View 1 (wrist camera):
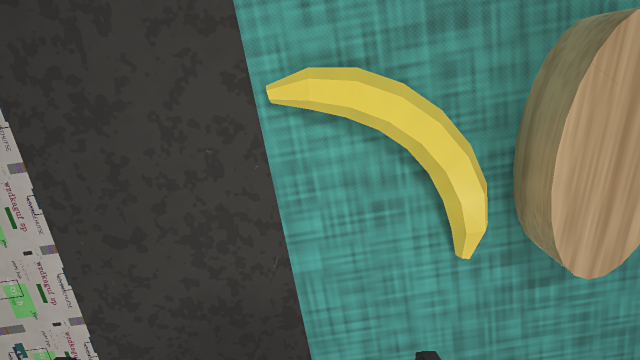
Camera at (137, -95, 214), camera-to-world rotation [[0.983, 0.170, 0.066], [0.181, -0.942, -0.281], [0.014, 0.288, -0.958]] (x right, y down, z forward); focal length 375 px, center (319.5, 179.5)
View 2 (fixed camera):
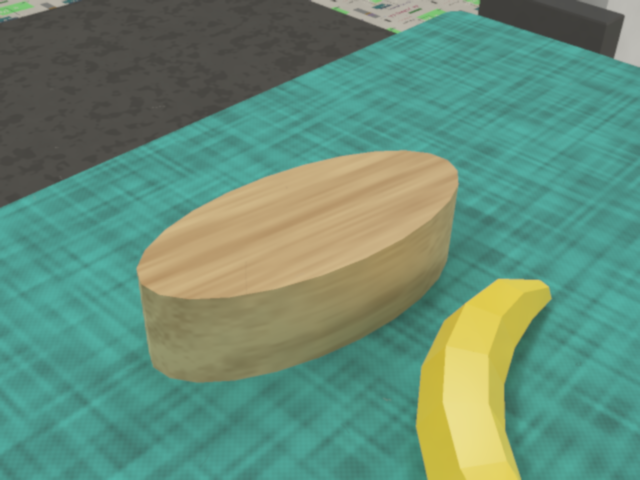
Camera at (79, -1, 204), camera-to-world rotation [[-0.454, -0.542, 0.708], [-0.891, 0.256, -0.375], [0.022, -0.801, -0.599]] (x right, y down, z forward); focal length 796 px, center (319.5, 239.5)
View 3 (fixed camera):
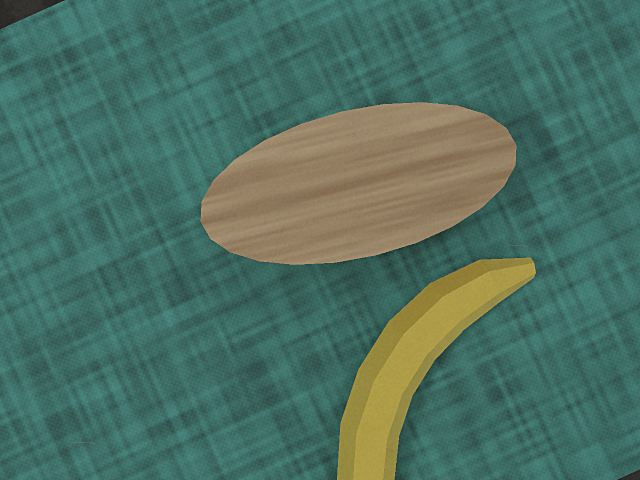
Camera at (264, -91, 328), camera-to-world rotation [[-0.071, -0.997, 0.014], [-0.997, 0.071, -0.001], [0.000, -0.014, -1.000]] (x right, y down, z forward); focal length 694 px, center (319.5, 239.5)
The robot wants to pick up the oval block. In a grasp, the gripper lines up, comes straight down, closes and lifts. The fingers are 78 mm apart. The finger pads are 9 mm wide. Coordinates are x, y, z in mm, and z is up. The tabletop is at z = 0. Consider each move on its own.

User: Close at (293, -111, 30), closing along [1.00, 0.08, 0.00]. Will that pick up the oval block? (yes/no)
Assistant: yes

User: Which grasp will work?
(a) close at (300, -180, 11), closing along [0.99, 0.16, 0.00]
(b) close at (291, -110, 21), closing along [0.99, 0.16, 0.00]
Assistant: (b)

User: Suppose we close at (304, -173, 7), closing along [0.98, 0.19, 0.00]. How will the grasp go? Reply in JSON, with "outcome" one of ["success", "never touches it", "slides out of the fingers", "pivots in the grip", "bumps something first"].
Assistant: {"outcome": "slides out of the fingers"}

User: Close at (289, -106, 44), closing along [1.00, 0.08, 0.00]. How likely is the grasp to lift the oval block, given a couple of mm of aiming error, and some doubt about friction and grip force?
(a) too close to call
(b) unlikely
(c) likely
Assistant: b

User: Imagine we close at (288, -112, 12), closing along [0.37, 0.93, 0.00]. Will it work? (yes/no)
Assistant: no

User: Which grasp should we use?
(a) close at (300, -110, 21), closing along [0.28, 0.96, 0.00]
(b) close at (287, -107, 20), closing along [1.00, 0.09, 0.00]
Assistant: (b)

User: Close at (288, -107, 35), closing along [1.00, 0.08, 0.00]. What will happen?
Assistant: It's held firmly, and lifts cleanly.

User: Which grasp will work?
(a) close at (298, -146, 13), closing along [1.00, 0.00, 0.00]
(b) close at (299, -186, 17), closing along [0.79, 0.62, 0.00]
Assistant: (a)

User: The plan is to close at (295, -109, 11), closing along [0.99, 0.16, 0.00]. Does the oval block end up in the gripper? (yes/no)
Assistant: yes
